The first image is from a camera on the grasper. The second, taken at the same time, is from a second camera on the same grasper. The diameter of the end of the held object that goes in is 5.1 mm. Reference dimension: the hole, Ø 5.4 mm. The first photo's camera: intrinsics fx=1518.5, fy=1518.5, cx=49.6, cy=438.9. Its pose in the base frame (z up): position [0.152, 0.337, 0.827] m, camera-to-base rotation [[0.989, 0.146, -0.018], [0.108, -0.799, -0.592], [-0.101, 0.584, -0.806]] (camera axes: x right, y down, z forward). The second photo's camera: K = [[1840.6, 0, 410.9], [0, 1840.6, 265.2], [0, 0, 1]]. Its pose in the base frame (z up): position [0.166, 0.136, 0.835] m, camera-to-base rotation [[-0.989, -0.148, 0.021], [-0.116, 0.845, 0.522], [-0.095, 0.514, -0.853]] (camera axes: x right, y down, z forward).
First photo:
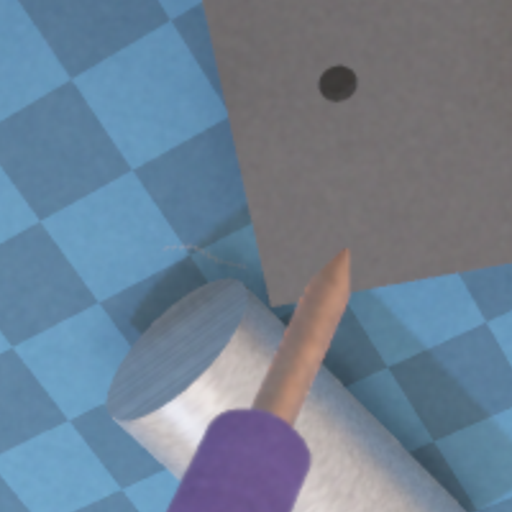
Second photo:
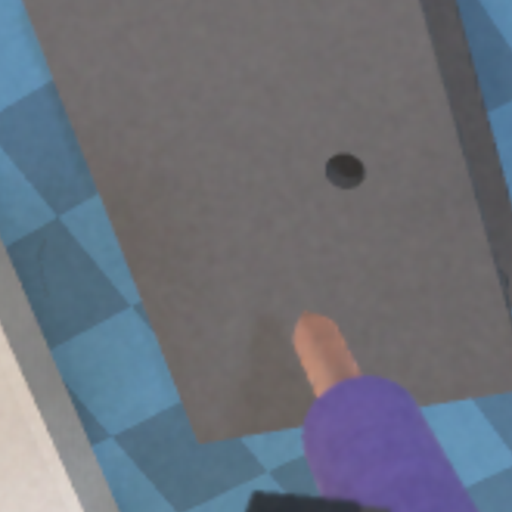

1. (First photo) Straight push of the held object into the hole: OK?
No. Tilt the held object's rear end 20 deg right and 9 deg towards the camera, pivoting on its leading end. Move the held object 2 mm right and 4 mm towards the camera. Then slide it straight in.
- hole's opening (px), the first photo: (338, 83)
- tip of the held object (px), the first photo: (346, 250)
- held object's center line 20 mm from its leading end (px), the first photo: (297, 360)
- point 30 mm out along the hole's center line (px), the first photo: (350, 178)
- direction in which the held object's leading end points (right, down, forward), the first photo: [0.40, -0.70, 0.60]
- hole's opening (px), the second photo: (345, 171)
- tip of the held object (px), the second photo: (304, 314)
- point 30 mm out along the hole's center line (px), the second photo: (313, 289)
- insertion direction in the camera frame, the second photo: [0.10, -0.51, 0.85]
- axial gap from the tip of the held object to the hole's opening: 42 mm
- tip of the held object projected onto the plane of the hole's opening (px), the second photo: (350, 145)
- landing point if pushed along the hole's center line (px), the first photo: (329, 109)
